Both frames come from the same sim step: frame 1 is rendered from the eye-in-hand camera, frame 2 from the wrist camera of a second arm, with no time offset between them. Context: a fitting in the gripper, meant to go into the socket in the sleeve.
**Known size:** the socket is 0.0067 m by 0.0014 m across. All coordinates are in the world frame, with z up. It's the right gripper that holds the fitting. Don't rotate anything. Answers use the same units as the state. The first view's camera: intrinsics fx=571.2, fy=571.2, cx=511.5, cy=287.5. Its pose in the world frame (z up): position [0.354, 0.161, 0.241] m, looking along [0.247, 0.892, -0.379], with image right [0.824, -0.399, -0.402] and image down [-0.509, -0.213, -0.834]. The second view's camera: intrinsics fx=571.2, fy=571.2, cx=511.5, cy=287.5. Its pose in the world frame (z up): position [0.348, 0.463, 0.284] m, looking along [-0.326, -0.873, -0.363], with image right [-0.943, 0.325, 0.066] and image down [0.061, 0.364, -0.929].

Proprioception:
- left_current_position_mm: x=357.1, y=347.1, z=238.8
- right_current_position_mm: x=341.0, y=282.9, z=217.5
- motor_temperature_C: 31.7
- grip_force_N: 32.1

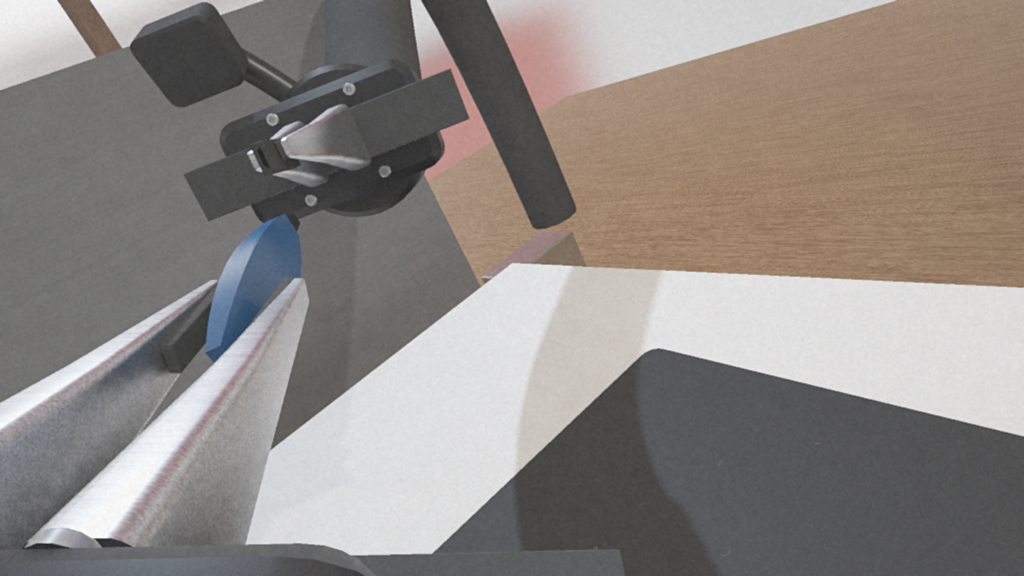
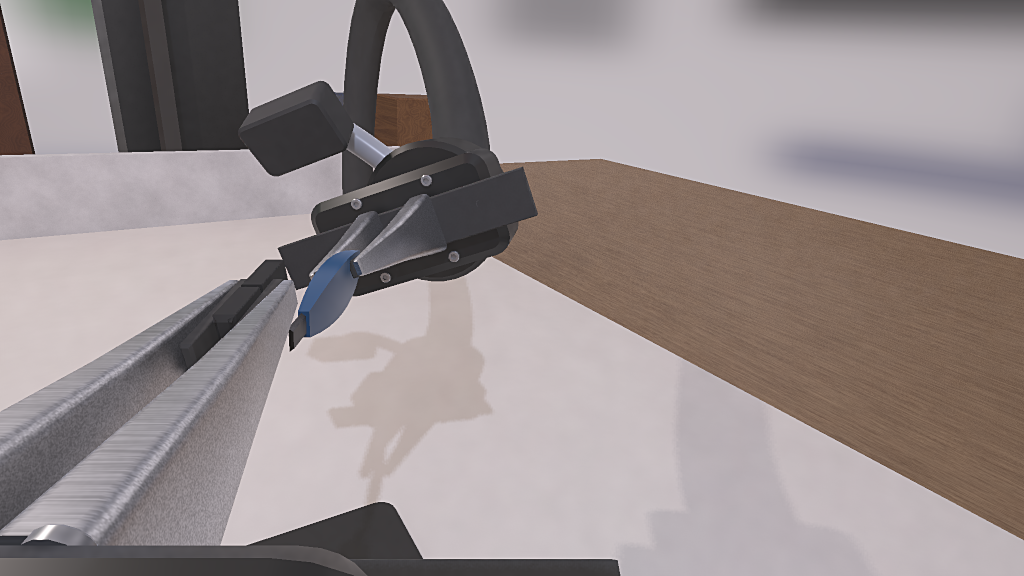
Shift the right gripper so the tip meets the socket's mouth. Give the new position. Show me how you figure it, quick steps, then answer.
Now at x=341.0, y=282.9, z=217.5
Move by x=1.2, y=4.7, z=17.0
x: 341.0 + 1.2 = 342.2
y: 282.9 + 4.7 = 287.6
z: 217.5 + 17.0 = 234.5
Answer: x=342.2, y=287.6, z=234.5
